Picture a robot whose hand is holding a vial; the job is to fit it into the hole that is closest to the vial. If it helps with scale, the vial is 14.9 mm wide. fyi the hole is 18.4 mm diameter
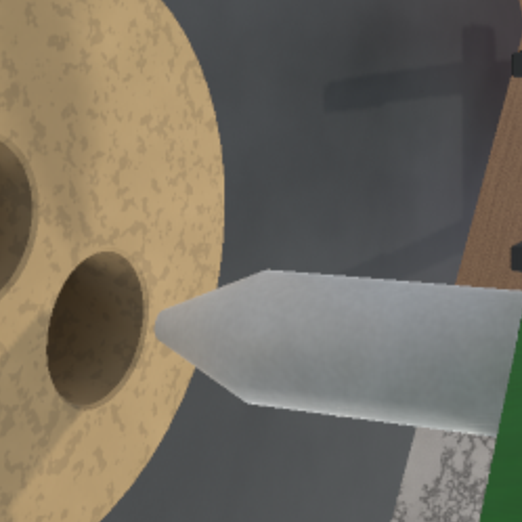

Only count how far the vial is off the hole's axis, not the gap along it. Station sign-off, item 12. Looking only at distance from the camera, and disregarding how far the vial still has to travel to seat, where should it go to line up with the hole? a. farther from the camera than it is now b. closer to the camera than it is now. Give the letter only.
a

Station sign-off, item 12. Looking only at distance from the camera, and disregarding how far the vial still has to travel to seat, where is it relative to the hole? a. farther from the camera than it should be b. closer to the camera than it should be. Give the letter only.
b

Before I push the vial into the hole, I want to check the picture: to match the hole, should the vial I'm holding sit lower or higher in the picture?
lower
